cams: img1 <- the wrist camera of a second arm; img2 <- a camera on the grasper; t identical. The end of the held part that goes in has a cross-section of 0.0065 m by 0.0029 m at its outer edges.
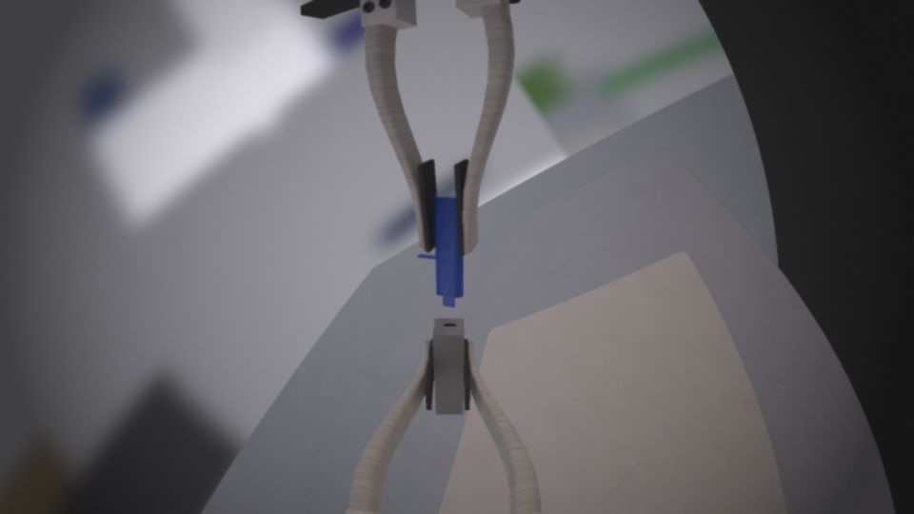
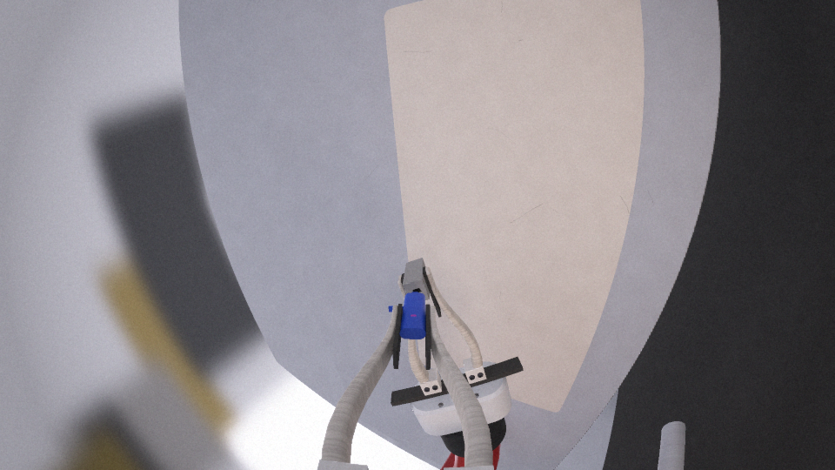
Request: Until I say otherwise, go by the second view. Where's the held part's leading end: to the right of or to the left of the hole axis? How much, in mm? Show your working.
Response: Tip at (415, 293), hole at (416, 290)
Gap along the axis ≈ 10.1 mm
Pushed straight in, it lands at (415, 288)
Its miss has a component of 1.0 px left
Scale that way ≈ 1.36 px/mm
Offset = 1.0 / 1.36 = 0.7 mm
Answer: 0.7 mm left

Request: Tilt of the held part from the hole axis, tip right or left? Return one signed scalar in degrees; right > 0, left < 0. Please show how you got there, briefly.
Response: Tip at (415, 293)
50 mm back along its center line: (413, 329)
If it were straight, that would be at (413, 329)
The difference has a component of 0.0 px right
At about 1.82 px/mm, that's 0.0 / 1.82 = 0.0 mm
Its rear end leans asin(0.0 / 50) = 0° that way
Answer: 0

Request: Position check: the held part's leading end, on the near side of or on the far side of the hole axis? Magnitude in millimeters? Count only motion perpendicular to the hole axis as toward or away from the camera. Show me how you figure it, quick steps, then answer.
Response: The second view: tip at (415, 293), hole at (416, 290)
The first view: tip at (449, 305), hole at (449, 325)
Let g be the gap along the axis, d the offset away from the second view's camera, and s the offset to the right in the second view
s ≈ -0.8 mm
In the second view it looks 2.2 mm out along the axis: 0.39 g + 0.92 d = 2.2
In the first view it looks 9.8 mm out along the axis: 0.87 g - 0.45 d - 0.19 s = 9.8
Solving: g = 10.1 mm, d = -1.9 mm
Answer: 1.9 mm to the near side
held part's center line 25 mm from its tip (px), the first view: (449, 258)
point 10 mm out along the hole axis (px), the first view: (449, 307)
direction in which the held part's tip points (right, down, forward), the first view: [0.00, 0.95, 0.30]
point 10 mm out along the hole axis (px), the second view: (416, 296)
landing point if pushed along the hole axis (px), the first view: (449, 323)

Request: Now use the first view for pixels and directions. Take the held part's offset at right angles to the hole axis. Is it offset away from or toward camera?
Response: Away

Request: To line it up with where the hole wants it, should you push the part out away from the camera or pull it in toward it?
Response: Pull in
